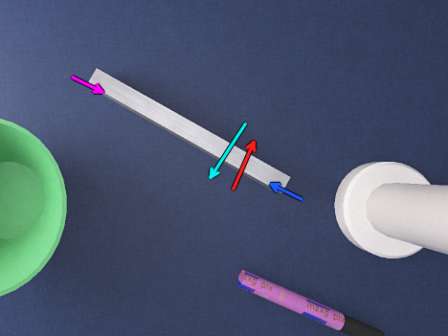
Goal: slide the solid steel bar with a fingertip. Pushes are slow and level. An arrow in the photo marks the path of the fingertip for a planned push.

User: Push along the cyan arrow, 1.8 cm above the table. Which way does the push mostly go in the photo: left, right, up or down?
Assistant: down

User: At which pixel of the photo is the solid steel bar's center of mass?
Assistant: [187, 131]

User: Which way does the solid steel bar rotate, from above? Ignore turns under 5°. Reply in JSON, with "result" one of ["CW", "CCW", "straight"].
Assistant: {"result": "CW"}
